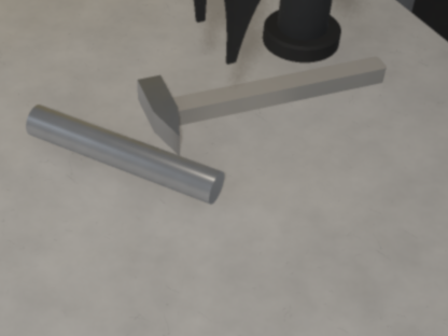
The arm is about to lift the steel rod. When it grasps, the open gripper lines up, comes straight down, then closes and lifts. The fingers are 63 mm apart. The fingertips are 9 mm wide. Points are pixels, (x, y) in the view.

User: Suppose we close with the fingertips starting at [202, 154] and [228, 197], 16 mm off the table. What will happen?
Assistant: It slips out as the fingers close.
